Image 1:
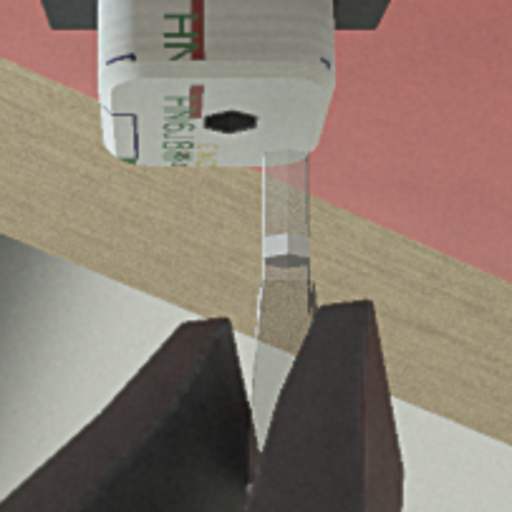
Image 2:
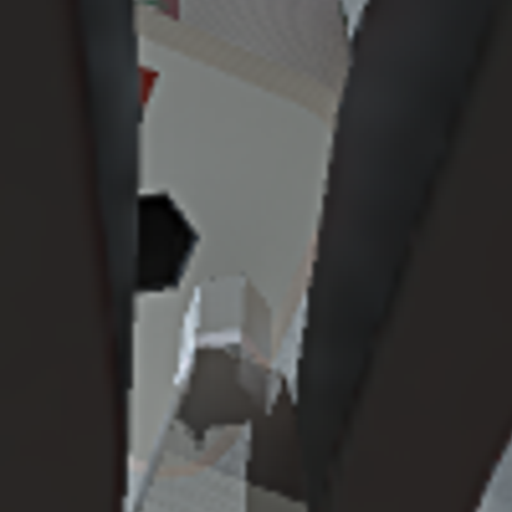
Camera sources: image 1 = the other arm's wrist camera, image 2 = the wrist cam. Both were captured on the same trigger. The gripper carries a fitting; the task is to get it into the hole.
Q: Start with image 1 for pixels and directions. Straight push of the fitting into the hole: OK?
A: No. Shift the fitting 6.2 mm left and 1.3 mm closer to the camera. Then push it straight in.
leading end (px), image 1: (285, 157)
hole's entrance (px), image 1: (230, 122)
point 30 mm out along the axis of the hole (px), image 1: (234, 380)
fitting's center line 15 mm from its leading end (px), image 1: (286, 283)
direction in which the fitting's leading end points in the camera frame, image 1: [0.02, -0.97, 0.26]
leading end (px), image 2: (227, 315)
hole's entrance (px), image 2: (145, 244)
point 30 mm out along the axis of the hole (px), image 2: (128, 423)
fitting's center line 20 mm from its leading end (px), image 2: (218, 434)
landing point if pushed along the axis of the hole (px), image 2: (228, 293)
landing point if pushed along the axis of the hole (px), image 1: (284, 125)
